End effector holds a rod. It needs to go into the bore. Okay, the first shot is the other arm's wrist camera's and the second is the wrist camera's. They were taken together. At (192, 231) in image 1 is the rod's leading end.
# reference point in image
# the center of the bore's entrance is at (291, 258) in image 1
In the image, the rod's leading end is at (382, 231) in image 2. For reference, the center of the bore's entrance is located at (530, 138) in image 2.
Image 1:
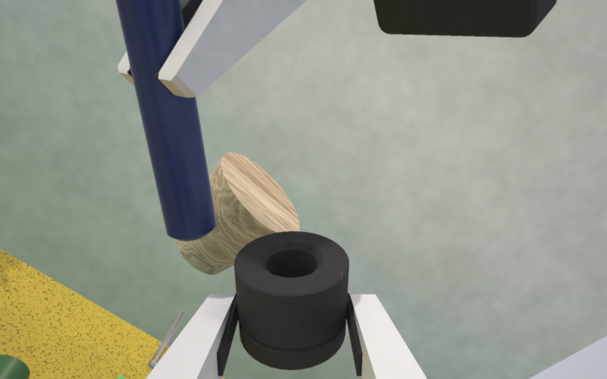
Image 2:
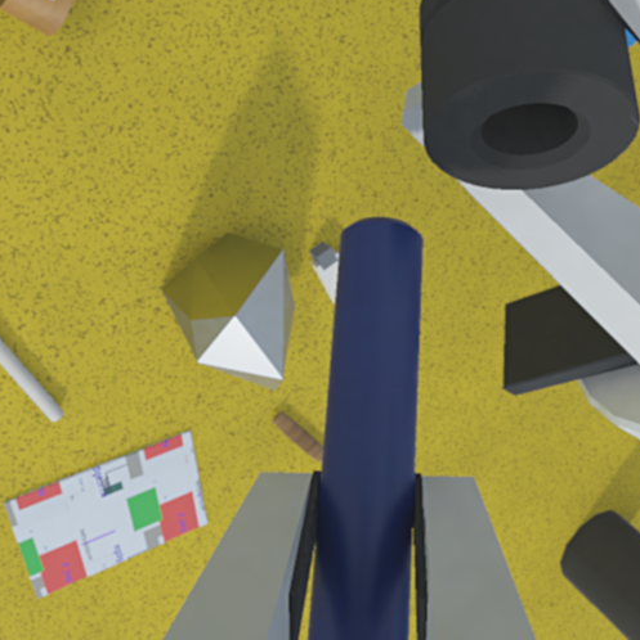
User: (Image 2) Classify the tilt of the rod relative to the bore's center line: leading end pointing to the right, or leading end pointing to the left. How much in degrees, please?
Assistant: Right, 4°

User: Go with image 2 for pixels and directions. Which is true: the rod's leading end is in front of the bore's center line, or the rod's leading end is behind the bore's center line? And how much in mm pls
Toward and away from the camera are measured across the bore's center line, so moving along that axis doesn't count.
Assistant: Behind, 14.3 mm

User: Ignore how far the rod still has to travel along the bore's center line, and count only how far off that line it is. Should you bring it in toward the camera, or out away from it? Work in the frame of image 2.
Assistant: In toward the camera

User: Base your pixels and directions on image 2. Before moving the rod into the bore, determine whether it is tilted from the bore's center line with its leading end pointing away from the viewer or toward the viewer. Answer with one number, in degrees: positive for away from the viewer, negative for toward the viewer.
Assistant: -1

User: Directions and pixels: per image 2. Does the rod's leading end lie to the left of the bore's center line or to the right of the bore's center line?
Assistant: Left

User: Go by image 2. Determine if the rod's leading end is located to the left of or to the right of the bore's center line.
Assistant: Left
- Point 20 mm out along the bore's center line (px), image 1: (290, 189)
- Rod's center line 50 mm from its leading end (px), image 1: (154, 30)
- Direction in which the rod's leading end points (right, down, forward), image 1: [0.06, 0.92, 0.38]
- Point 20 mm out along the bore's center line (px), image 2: (542, 266)
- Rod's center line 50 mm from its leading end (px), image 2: (361, 573)
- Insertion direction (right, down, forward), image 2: [-0.01, -0.90, 0.43]
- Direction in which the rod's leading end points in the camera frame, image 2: [0.05, -0.91, 0.40]
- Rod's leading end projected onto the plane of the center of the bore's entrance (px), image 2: (382, 196)
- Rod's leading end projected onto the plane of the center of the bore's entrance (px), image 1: (195, 251)
